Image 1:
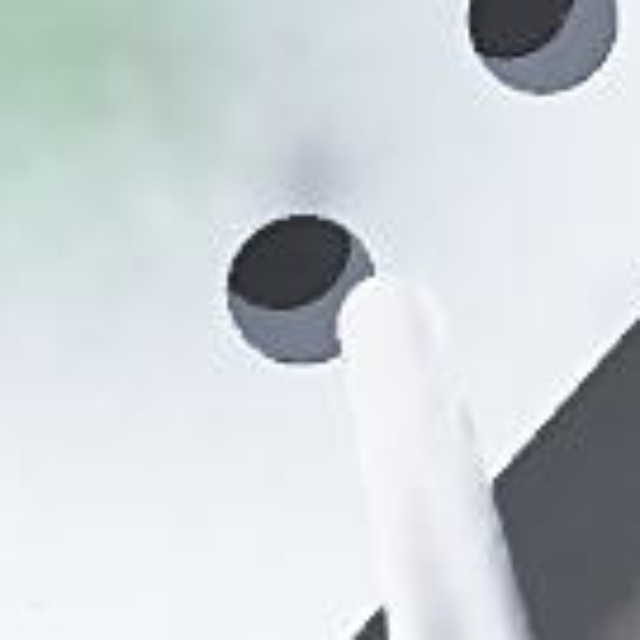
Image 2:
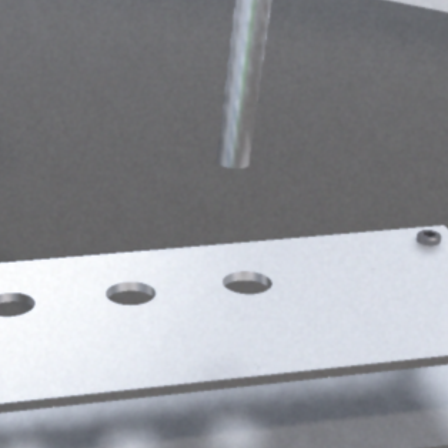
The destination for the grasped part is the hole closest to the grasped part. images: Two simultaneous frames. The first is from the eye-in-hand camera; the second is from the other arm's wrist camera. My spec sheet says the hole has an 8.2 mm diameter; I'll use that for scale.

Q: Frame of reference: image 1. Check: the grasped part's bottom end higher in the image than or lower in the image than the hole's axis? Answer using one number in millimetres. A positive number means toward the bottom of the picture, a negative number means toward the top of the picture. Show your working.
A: Tip at (391, 324), hole at (302, 290)
Gap along the axis ≈ 20.4 mm
Pushed straight in, it lands at (353, 254)
Its miss has a component of 35.1 px toward the top of the picture
Scale that way ≈ 18.58 px/mm
Offset = 35.1 / 18.58 = 1.9 mm
So: -1.9
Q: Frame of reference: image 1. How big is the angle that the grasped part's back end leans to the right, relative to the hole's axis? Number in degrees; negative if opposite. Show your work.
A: Tip at (391, 324)
30 mm back along its center line: (434, 518)
If it were straight, that would be at (463, 462)
The difference has a component of 29.7 px to the left
At about 24.58 px/mm, that's 29.7 / 24.58 = 1.2 mm
Its back end leans asin(1.2 / 30) = 2° that way, so its tip points to the right
So: -2
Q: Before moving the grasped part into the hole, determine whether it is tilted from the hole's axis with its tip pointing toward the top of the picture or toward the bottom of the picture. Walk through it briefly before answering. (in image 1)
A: Tip at (391, 324)
30 mm back along its center line: (434, 518)
If it were straight, that would be at (463, 462)
The difference has a component of 56.1 px toward the bottom of the picture
At about 24.23 px/mm, that's 56.1 / 24.23 = 2.3 mm
Its back end leans asin(2.3 / 30) = 4° that way, so its tip points toward the top of the picture
So: up
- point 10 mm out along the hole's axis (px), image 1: (317, 325)
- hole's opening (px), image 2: (247, 282)
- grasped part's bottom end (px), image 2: (232, 162)
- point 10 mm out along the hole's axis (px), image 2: (250, 226)
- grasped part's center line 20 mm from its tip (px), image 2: (250, 26)
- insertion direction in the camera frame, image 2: [0.01, 0.84, 0.54]
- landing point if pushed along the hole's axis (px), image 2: (226, 282)
